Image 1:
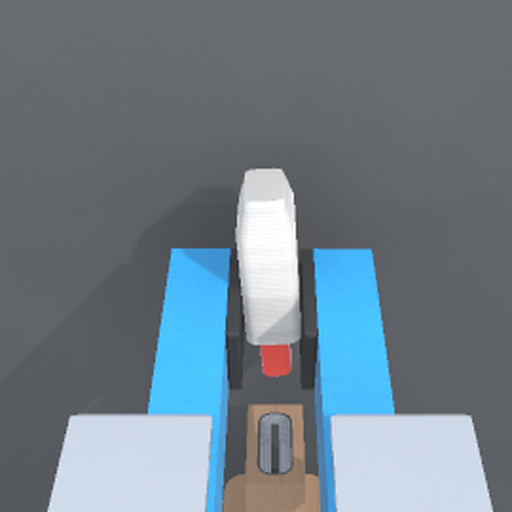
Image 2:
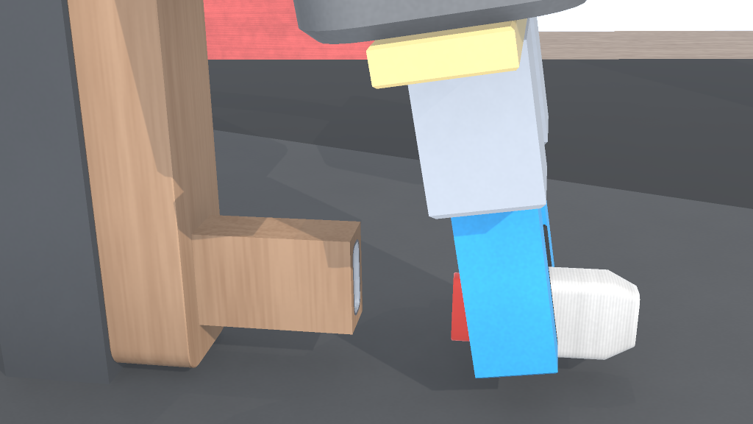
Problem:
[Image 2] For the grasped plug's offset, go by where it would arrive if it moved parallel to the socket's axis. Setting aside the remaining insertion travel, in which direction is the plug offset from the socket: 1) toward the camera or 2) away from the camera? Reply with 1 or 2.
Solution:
2

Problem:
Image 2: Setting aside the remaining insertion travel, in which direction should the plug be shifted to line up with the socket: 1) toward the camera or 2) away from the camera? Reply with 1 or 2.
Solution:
1

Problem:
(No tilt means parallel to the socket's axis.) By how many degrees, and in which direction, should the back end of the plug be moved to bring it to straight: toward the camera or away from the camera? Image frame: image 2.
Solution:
4°, toward the camera

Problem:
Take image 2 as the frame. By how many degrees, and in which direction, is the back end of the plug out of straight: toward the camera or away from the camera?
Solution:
4°, away from the camera

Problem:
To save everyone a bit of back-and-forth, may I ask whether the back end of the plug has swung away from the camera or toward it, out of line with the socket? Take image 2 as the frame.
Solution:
Away

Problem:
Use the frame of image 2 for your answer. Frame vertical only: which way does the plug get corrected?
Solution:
Toward the top

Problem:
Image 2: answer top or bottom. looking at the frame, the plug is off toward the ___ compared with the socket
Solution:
bottom
